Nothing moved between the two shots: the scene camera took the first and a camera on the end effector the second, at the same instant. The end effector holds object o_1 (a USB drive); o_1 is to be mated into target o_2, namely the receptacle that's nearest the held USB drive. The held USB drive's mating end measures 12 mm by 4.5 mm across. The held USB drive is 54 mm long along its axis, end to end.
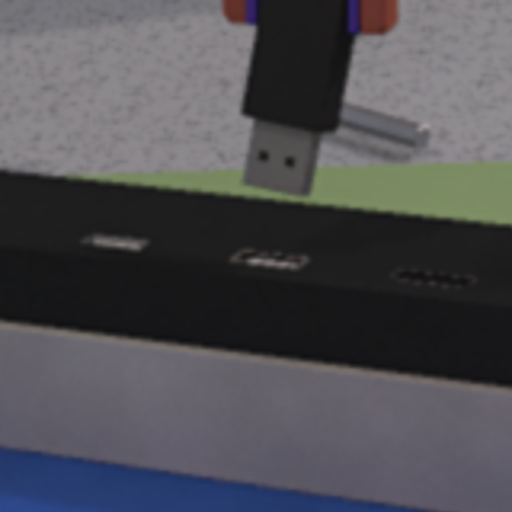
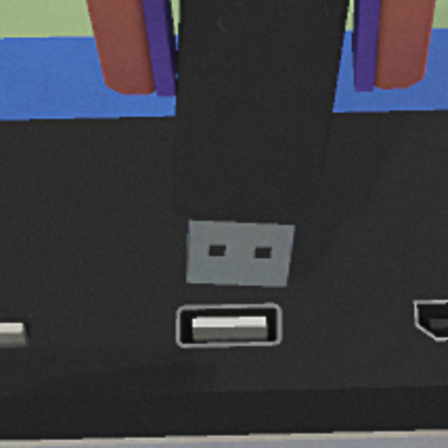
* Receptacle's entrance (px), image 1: (269, 259)
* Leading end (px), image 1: (275, 190)
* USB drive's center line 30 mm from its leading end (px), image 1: (307, 24)
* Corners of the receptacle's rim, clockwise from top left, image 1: (232, 260), (244, 252), (306, 259), (295, 267)
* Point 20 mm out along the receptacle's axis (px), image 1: (265, 153)
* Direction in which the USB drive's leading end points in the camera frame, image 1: [-0.18, 0.97, 0.19]
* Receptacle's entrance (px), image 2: (228, 325)
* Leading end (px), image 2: (236, 273)
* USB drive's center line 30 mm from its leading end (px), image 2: (256, 63)
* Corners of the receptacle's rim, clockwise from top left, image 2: (180, 309), (277, 307), (277, 341), (180, 344)
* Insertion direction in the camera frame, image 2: [0.00, 0.42, 0.91]
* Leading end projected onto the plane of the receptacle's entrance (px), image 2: (241, 322)
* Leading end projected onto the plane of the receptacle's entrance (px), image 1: (278, 260)
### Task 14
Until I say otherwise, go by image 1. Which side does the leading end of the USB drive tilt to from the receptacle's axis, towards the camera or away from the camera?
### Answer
Towards
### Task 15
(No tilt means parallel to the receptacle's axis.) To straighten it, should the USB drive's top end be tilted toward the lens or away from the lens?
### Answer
Toward the lens, 12.3 degrees.
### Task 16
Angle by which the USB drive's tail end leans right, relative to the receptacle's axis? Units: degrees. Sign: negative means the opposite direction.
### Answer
12.9
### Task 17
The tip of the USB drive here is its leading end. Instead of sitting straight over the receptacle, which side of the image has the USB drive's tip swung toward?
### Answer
Left
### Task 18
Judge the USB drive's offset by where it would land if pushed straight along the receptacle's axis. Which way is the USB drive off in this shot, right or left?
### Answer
It's off to the right.
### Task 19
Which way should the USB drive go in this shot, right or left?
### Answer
It should go left.
